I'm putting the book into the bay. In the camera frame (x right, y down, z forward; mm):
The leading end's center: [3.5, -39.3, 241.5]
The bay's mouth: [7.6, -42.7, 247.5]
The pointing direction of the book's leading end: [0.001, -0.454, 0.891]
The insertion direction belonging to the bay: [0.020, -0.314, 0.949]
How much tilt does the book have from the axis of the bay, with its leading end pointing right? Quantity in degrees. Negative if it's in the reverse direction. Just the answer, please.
-1

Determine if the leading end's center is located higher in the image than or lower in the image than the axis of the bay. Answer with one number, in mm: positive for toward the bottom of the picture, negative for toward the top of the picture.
+1.4

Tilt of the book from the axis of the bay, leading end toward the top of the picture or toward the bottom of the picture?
Up

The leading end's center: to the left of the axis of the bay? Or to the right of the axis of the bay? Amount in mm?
3.9 mm left
